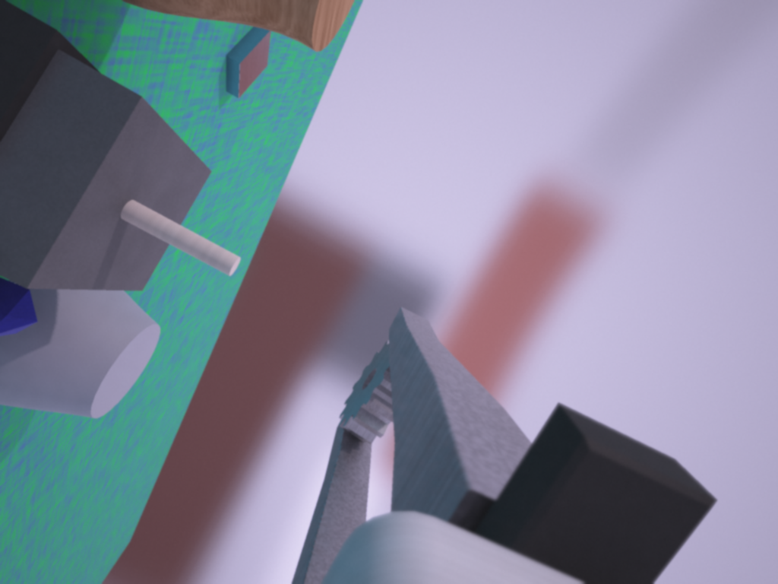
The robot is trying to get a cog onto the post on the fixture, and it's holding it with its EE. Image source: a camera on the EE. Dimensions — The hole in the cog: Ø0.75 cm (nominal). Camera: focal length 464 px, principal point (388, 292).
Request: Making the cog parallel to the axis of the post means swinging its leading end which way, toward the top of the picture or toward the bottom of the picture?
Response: Down
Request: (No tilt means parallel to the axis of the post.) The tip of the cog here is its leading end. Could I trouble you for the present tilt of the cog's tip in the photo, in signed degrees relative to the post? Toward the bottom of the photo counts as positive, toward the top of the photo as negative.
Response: -6°
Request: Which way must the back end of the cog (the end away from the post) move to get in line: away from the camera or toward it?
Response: Toward it
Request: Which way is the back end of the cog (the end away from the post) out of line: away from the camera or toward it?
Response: Away from the camera
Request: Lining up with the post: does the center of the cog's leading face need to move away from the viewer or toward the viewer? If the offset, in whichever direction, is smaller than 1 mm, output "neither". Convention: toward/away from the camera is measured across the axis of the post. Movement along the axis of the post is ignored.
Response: Away
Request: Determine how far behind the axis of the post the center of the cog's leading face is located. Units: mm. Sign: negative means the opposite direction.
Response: -2.6
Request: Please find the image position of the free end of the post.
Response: (235, 266)
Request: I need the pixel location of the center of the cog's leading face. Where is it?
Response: (369, 379)
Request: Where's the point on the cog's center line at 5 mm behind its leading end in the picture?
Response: (382, 388)
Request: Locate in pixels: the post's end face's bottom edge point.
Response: (229, 275)
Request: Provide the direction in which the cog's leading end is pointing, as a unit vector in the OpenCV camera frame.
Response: [-0.81, -0.57, -0.13]
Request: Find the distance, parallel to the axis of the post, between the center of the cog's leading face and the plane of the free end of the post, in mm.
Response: 50.4 mm
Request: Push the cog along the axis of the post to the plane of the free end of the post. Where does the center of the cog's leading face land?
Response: (214, 298)
